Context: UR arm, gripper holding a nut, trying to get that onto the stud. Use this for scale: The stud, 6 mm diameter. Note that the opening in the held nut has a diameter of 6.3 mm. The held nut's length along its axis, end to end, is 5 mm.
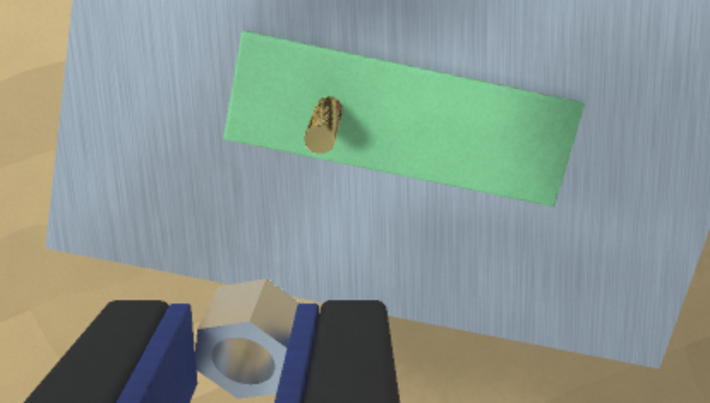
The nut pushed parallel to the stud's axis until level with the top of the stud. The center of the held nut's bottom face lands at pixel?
[321, 129]
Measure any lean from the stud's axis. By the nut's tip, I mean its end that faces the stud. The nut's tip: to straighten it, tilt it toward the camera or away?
Away, by 11°.
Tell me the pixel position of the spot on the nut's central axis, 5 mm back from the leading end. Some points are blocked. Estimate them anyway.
[243, 360]
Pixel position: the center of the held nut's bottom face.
[261, 314]
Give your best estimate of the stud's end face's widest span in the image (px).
31 px
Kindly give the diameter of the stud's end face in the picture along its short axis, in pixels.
28 px
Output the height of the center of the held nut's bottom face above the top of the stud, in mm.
46 mm
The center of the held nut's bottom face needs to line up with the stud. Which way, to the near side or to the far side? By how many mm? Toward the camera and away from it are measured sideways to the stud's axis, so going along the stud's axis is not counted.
Far side, 2 mm
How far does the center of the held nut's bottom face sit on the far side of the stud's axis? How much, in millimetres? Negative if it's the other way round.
-2
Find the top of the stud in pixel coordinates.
[319, 140]
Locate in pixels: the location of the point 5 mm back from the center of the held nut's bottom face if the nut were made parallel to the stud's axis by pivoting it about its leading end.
[248, 354]
